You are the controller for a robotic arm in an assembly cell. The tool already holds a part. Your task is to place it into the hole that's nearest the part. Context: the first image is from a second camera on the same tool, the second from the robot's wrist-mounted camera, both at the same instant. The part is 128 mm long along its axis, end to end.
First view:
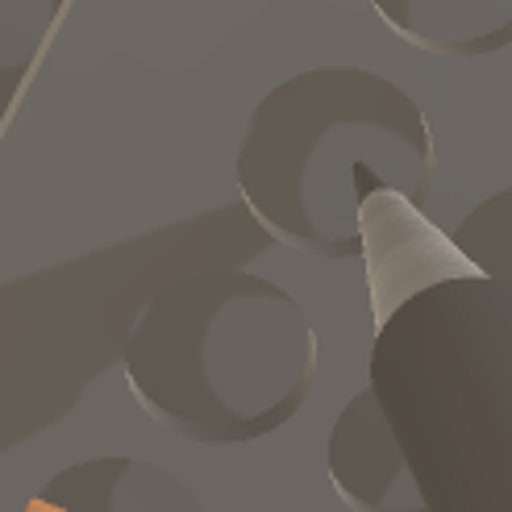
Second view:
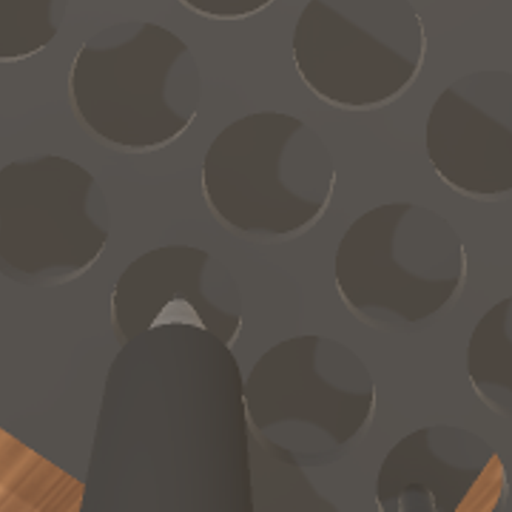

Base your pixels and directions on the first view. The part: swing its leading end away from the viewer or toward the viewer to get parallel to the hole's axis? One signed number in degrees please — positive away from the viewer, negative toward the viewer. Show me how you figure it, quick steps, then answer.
Leading end at (360, 168)
30 mm back along its center line: (463, 364)
If it were straight, that would be at (432, 340)
The difference has a component of 34.1 px away from the viewer
At about 13.46 px/mm, that's 34.1 / 13.46 = 2.5 mm
Its rear end leans asin(2.5 / 30) = 5° that way, so its leading end points toward the viewer
Answer: 5

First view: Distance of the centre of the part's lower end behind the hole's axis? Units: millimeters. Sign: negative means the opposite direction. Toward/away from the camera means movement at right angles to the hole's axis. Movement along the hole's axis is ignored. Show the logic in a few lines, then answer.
The first view: leading end at (360, 168), hole at (337, 165)
The second view: leading end at (179, 297), hole at (176, 311)
Let g be the gap along the axis, d the offset away from the first view's camera, and s the offset to the right in the first view
s ≈ 1.5 mm
In the first view it looks 0.8 mm out along the axis: 0.39 g + 0.92 d - 0.01 s = 0.8
In the second view it looks -1.5 mm out along the axis: 0.36 g - 0.47 d - 0.8 s = -1.5
Solving: g = 0.2 mm, d = 0.8 mm
Answer: 0.8

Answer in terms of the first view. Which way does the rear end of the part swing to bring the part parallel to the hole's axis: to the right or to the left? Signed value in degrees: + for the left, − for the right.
3

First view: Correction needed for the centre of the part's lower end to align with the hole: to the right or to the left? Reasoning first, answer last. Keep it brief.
Leading end at (360, 168), hole at (337, 165)
Gap along the axis ≈ 0.2 mm
Pushed straight in, it lands at (359, 167)
Its miss has a component of 19.7 px to the right
Scale that way ≈ 12.99 px/mm
Offset = 19.7 / 12.99 = 1.5 mm
Answer: left
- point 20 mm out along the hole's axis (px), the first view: (381, 274)
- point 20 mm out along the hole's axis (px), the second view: (158, 387)
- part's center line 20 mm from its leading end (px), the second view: (175, 357)
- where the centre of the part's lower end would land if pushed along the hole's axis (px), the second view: (179, 296)
